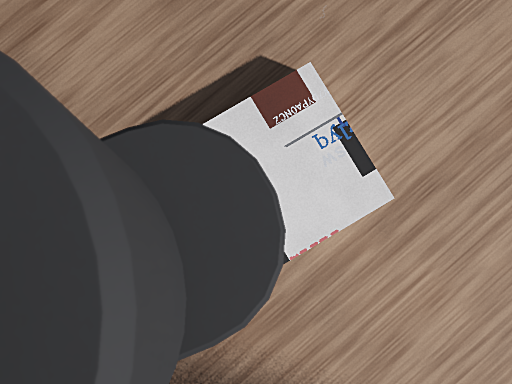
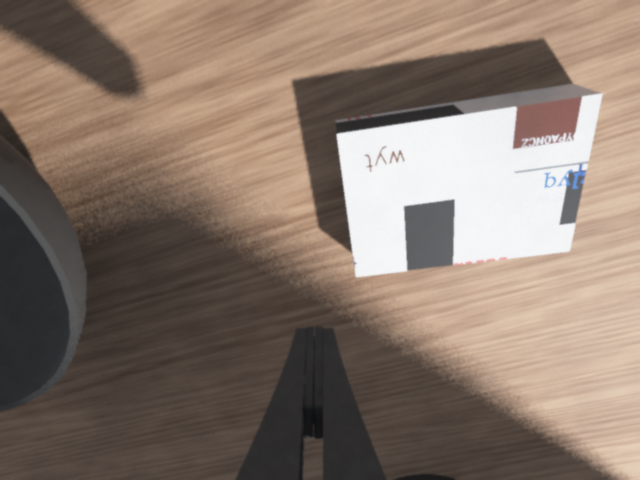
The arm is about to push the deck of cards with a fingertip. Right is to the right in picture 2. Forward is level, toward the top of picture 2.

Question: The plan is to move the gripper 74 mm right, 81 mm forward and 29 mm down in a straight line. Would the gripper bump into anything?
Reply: No
